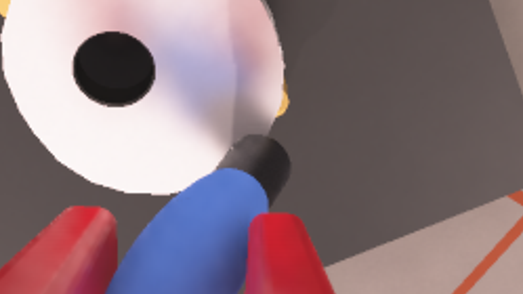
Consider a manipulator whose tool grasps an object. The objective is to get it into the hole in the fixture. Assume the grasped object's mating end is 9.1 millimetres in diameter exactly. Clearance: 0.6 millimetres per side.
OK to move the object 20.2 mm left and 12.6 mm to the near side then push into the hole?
Not yet. Swing the object's tail end 21° right, pivoting on its leading end. Then make that move, and push it straight in.
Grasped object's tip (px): [260, 162]
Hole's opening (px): [114, 70]
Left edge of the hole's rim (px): [74, 68]
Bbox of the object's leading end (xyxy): [231, 134, 290, 189]
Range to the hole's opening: 15.5 cm
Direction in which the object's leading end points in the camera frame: [0.28, -0.48, 0.83]
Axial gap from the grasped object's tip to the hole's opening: 1.7 mm
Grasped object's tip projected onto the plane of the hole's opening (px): [260, 156]
